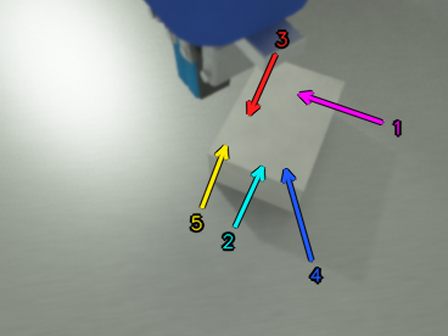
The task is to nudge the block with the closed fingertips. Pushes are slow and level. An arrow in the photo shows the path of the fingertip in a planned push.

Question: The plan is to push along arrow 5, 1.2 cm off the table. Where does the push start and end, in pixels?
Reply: From [202, 206] to [225, 147]

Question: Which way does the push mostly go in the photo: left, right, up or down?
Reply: up

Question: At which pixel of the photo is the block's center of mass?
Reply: [277, 130]

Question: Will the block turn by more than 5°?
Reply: Yes.
